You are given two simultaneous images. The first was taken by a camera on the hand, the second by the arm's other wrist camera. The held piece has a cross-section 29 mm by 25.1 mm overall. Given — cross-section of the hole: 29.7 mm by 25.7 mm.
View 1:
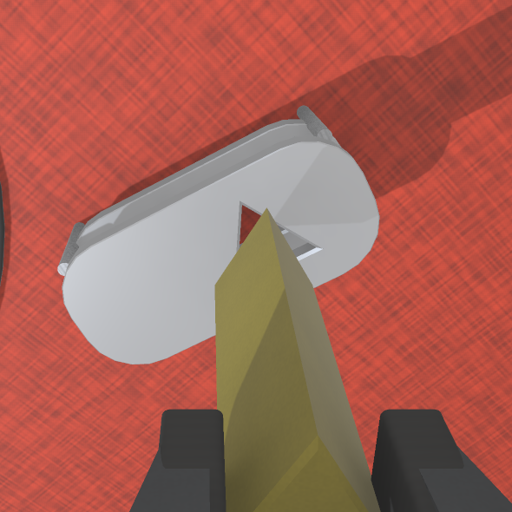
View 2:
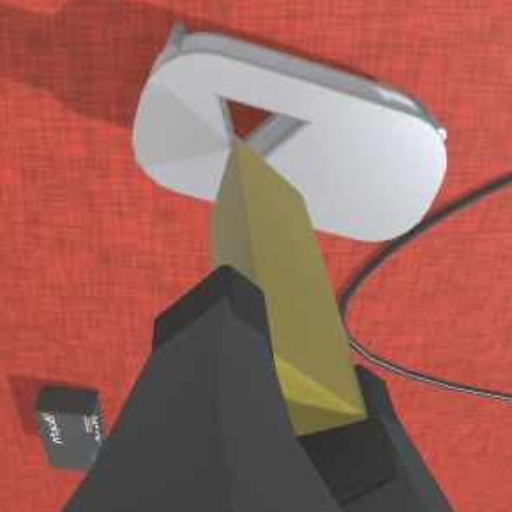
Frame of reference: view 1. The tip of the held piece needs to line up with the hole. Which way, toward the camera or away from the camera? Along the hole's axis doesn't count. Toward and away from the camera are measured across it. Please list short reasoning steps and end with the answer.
View 1: tip at (264, 258), hole at (265, 248)
View 2: tip at (249, 182), hole at (254, 134)
Let g be the gap along the axis, d the offset away from view 1's camera, and s the offset to the right in view 1
s ≈ -1.3 mm
In view 1 it looks 2.8 mm out along the axis: 0.46 g + 0.89 d + 0.01 s = 2.8
In view 2 it looks 14.0 mm out along the axis: 0.39 g - 0.77 d - 0.51 s = 14.0
Solving: g = 20.0 mm, d = -7.2 mm
Answer: Away
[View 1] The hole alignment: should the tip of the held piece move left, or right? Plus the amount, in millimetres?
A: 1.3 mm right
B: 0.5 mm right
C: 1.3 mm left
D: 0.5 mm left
A
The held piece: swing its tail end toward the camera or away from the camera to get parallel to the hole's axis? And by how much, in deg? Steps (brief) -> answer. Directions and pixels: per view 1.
If it were straight, the held piece would be seen about 28° from end-on
It's seen about 29° from end-on
Its tail end leans 29 - 28 = 1° away from the camera, so its tip points toward the camera
Answer: Toward, 1°
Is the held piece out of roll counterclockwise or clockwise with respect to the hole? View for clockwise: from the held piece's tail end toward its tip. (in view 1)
Clockwise
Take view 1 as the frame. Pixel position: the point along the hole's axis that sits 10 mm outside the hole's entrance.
(270, 262)
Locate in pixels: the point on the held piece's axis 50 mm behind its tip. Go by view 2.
(266, 287)
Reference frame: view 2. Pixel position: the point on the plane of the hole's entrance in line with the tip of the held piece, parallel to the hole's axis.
(247, 154)
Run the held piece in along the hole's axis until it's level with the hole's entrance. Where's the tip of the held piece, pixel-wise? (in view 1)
(255, 230)
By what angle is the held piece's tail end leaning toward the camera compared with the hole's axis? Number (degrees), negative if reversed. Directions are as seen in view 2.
-1
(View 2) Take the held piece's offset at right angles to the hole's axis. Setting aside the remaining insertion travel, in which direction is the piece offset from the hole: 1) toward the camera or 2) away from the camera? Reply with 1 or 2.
2
